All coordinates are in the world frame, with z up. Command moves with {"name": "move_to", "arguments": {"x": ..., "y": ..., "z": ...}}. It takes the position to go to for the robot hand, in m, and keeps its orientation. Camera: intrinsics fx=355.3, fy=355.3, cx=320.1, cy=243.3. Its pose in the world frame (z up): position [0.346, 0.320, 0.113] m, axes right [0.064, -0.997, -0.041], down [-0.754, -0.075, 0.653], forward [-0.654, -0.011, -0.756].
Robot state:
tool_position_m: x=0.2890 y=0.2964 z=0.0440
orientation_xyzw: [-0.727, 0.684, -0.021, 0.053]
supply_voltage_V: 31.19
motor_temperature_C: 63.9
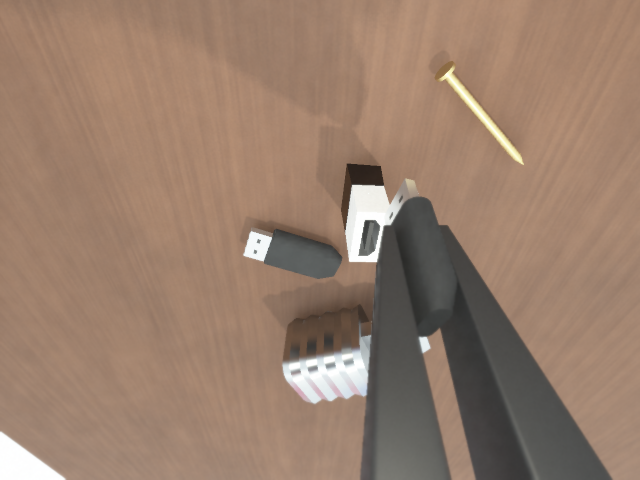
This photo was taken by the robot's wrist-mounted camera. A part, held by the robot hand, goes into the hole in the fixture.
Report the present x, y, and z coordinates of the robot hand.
x=0.2890 y=0.2964 z=0.0440
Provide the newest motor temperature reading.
63.9 C
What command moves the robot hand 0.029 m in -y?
{"name": "move_to", "arguments": {"x": 0.2890, "y": 0.2674, "z": 0.0440}}
